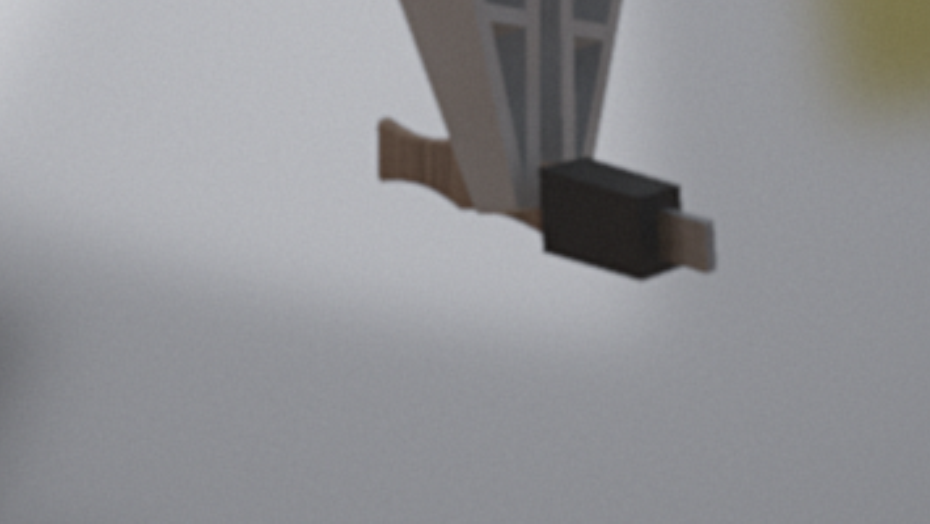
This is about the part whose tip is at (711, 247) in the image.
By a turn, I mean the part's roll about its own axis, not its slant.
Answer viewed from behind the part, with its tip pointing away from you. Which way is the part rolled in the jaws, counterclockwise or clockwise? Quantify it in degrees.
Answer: Clockwise, 12°
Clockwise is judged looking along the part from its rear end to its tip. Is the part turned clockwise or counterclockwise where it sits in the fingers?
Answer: Clockwise
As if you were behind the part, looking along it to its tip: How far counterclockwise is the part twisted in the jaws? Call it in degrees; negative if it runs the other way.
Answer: -12
